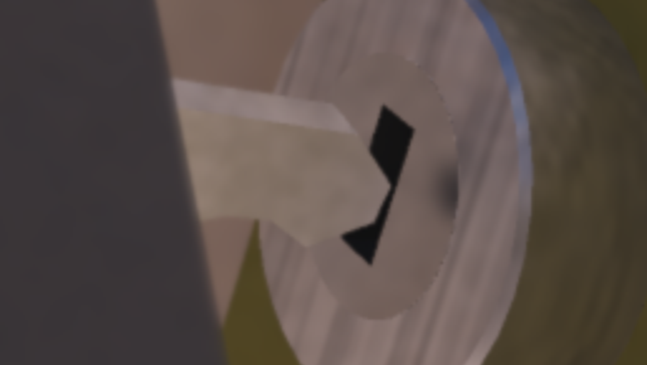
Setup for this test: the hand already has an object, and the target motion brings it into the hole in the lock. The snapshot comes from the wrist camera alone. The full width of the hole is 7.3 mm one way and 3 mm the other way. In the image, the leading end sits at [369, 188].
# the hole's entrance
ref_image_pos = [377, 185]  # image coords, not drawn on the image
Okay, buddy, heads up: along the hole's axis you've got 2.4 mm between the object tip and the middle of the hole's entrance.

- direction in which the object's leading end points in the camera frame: [0.89, 0.18, 0.41]

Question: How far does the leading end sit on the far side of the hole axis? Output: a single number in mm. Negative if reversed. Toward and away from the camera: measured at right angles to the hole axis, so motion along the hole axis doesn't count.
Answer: -3

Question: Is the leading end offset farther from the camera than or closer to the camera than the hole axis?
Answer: closer
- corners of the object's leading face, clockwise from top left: [365, 154], [390, 185], [373, 222], [348, 190]

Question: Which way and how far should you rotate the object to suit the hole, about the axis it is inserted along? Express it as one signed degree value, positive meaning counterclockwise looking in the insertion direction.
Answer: +8°

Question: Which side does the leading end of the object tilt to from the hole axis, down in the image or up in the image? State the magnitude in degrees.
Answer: 2° down
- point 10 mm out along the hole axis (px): [201, 168]
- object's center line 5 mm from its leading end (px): [281, 175]

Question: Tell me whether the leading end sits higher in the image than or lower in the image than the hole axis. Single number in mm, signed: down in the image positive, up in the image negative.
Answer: 0
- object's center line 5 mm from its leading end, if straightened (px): [279, 180]
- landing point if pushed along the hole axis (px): [411, 192]
